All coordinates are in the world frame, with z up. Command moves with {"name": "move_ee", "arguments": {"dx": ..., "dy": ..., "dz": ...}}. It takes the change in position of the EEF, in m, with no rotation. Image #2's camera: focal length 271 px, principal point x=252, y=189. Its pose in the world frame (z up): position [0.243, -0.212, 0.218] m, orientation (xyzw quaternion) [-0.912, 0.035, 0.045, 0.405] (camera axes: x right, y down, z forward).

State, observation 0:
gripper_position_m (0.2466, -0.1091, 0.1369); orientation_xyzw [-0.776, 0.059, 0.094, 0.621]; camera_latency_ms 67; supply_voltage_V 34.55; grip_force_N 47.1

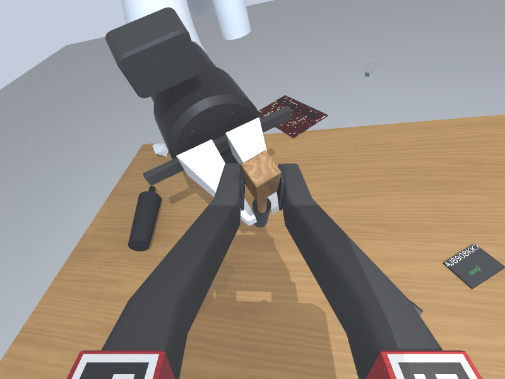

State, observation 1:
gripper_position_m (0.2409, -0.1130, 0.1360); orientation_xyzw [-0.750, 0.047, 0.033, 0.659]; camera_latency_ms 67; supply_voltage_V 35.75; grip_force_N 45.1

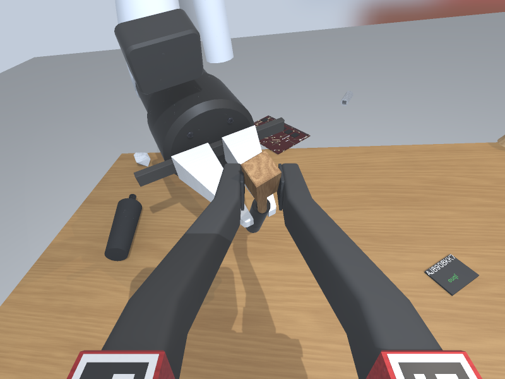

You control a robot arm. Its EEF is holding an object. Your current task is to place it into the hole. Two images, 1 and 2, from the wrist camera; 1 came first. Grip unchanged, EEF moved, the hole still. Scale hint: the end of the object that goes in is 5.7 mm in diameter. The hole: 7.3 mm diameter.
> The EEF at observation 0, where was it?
(0.2466, -0.1091, 0.1369)
